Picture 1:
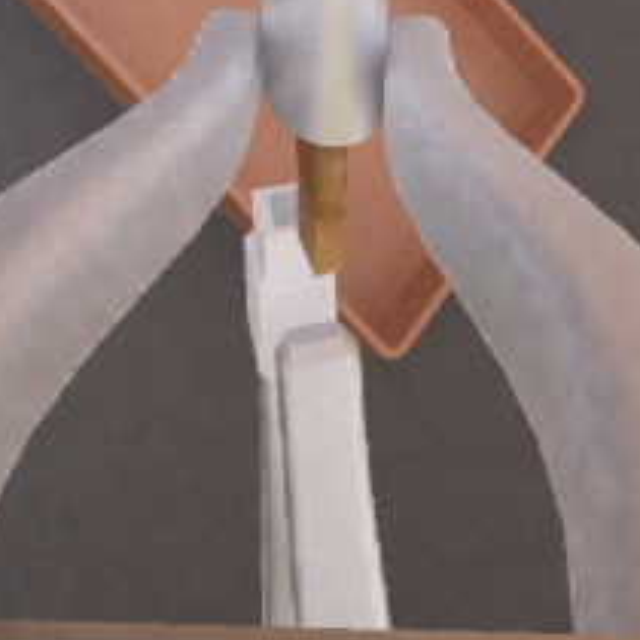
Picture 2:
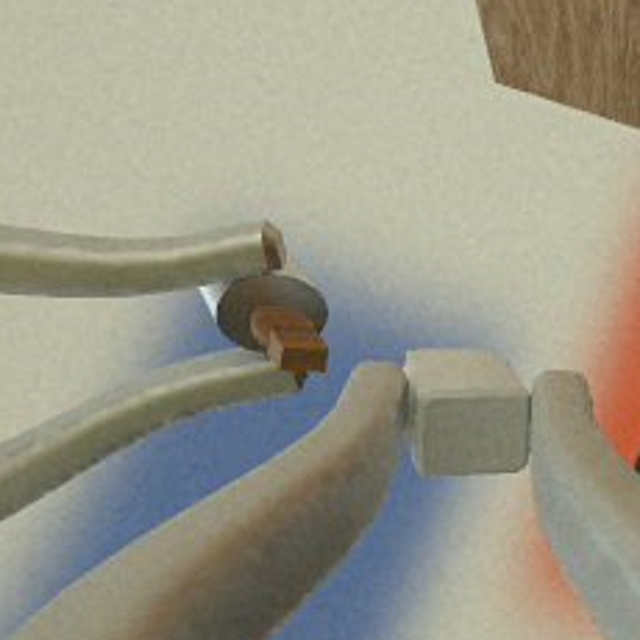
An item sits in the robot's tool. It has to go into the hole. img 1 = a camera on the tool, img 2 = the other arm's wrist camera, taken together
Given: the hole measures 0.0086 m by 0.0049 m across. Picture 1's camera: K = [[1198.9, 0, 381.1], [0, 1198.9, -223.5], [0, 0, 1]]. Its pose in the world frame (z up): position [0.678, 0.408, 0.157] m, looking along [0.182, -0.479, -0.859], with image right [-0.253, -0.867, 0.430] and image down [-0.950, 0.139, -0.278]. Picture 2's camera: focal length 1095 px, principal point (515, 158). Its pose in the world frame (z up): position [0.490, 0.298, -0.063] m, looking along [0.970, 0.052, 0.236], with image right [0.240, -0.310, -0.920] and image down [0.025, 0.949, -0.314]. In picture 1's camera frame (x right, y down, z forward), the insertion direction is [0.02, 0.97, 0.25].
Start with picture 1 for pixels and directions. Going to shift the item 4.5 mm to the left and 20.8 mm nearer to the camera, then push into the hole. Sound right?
Not yet. That move goes the wrong way. Tilt the item's back end 2 degrees to the left and 9 degrees further from the camera, pivoting on its leading end. Turn it 7 degrees clockwise, as seen from its back end. Move the item 4.5 mm to the left and 20.8 mm further from the camera. Then slide it straight in.
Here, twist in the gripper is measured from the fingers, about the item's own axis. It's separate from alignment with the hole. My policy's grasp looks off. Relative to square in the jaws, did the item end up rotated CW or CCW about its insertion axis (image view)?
CCW
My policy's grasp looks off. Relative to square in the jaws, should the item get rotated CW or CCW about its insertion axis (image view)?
CW
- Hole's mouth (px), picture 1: (286, 207)
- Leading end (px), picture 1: (319, 254)
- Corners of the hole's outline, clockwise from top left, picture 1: (265, 194), (297, 189), (307, 221), (274, 227)
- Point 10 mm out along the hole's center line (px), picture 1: (283, 149)
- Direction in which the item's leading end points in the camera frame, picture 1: [-0.03, 0.92, 0.40]
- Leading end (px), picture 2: (304, 360)
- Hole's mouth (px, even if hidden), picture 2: (445, 377)
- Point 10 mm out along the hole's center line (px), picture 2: (435, 357)
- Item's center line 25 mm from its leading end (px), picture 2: (274, 316)
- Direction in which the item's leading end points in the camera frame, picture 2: [0.39, 0.14, -0.91]
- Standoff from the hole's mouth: 6.7 mm
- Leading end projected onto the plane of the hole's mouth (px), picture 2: (306, 373)
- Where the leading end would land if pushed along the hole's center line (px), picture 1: (321, 296)
